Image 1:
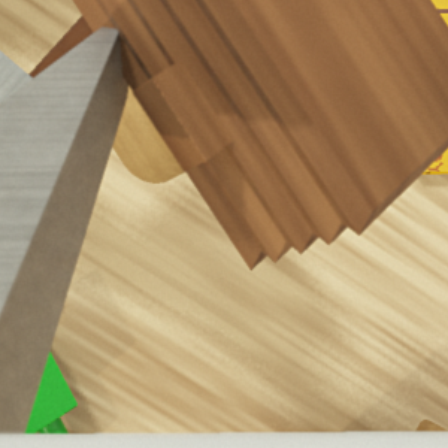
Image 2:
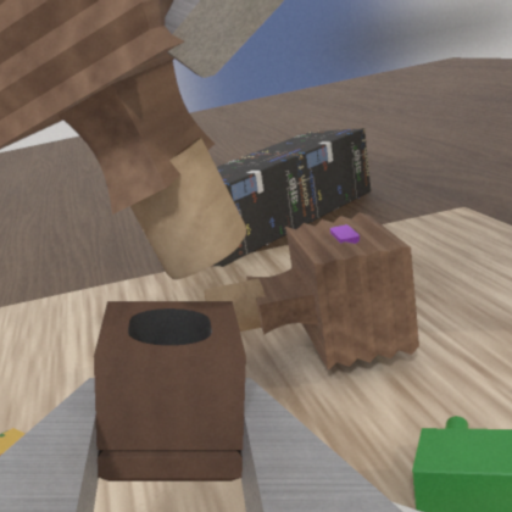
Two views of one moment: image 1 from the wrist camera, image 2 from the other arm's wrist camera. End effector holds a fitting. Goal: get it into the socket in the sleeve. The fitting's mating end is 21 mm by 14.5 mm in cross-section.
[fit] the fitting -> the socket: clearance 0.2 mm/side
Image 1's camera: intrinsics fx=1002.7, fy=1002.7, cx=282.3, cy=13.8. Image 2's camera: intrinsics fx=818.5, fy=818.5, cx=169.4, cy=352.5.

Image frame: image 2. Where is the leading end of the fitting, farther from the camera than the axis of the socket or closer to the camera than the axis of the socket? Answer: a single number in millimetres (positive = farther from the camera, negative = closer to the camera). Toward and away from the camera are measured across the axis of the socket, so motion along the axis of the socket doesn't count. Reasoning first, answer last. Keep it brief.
Leading end at (209, 255), socket at (169, 325)
Gap along the axis ≈ 11.5 mm
Pushed straight in, it lands at (208, 314)
Its miss has a component of 11.3 px farther from the camera
Scale that way ≈ 1.66 px/mm
Offset = 11.3 / 1.66 = 6.8 mm
So: 6.8

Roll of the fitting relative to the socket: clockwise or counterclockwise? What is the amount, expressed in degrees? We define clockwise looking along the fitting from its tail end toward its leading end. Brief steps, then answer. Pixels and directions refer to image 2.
Across its leading end, its midline runs from (177, 269) to (242, 240)
Matched to the socket, that would run from (176, 272) to (243, 237)
So it's rolled about 17° clockwise
So: 17 deg clockwise

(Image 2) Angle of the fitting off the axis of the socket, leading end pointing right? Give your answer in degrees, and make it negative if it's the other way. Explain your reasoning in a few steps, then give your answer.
Leading end at (209, 255)
30 mm back along its center line: (130, 104)
If it were straight, that would be at (212, 83)
The difference has a component of 81.6 px left
At about 5.79 px/mm, that's 81.6 / 5.79 = 14.1 mm
Its tail end leans asin(14.1 / 30) = 28° that way, so its leading end points right
So: 28

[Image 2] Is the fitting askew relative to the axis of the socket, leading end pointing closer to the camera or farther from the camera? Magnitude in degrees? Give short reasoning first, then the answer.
If it were straight, the fitting would be seen about 77° from end-on
It's seen about 79° from end-on
Its tail end leans 79 - 77 = 2° farther from the camera, so its leading end points closer to the camera
So: 2 deg closer
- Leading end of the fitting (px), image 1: (141, 132)
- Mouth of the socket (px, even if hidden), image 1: (133, 79)
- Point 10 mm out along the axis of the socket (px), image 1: (139, 80)
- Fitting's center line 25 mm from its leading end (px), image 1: (207, 92)
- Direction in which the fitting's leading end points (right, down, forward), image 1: [-0.56, 0.36, 0.74]
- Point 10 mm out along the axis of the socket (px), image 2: (169, 272)
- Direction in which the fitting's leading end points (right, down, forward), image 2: [0.47, 0.84, 0.26]
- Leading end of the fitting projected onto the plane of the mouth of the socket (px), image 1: (134, 129)

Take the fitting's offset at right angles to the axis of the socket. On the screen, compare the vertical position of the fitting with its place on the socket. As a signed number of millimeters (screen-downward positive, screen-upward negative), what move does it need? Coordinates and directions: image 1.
-9.9 mm

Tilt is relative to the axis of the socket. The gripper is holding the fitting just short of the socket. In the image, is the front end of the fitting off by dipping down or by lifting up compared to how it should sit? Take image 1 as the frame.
down

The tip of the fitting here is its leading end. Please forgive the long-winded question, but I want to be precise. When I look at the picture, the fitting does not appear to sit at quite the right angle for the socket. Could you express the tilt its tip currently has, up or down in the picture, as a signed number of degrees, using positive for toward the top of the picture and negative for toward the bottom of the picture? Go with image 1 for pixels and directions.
-19°
